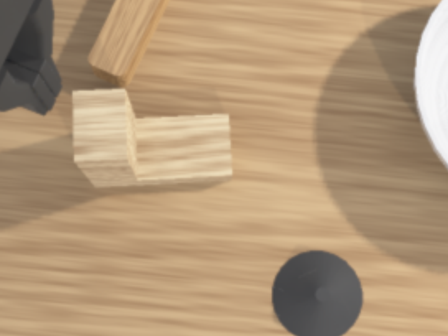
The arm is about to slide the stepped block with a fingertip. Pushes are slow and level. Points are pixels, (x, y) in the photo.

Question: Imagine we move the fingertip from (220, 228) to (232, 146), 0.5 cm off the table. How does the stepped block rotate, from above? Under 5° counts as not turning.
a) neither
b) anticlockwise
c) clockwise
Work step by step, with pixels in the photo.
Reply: In the photo, it goes mostly up.
The center of mass is at (133, 144). Projected to the push's height, it's at (137, 153).
The push's line passes right of the center of mass.
Pushing up, right of the center of mass, turns it counterclockwise.
Answer: b
